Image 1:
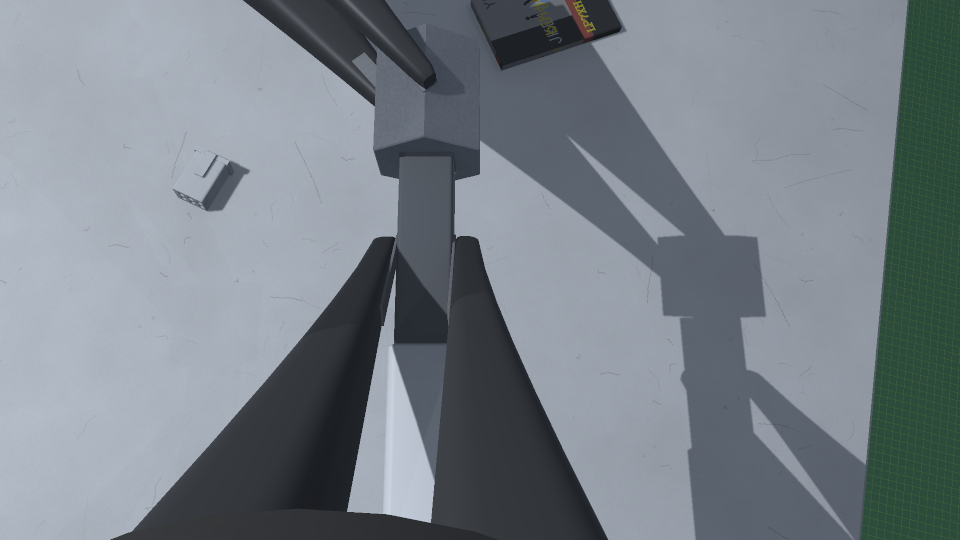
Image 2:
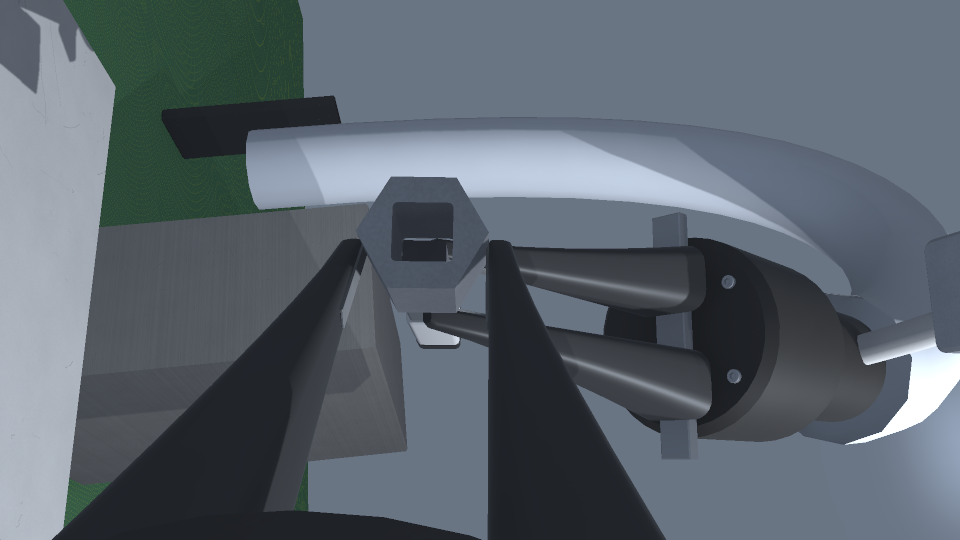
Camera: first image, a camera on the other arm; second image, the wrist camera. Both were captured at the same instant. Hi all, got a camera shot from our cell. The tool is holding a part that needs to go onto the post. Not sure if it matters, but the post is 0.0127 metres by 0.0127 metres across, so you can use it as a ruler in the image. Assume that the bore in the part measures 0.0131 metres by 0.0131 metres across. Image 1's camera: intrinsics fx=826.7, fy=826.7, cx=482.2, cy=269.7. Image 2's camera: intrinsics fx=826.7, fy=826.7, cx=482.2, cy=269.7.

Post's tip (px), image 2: (420, 264)
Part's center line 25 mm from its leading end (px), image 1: (429, 71)
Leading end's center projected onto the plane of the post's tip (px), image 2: (428, 264)
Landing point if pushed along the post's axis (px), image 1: (428, 164)
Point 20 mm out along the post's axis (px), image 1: (429, 95)
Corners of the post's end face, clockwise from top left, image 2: (395, 240), (446, 240), (445, 290), (394, 289)
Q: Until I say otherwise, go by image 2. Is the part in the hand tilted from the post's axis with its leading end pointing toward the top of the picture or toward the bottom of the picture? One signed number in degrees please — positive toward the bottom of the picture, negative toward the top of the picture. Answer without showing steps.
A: 0
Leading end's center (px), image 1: (428, 163)
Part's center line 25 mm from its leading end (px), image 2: (423, 236)
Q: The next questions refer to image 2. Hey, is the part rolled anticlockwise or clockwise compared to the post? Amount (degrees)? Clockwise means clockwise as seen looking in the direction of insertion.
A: 0°
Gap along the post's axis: 0.4 mm
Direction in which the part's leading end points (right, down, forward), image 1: [0.00, 0.95, -0.30]
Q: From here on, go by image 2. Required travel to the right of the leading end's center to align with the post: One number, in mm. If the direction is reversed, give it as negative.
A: -2.0
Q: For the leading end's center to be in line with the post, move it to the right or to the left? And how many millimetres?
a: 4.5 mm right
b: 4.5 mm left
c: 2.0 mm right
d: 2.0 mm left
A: d
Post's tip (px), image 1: (428, 168)
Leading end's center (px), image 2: (428, 263)
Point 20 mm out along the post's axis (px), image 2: (414, 244)
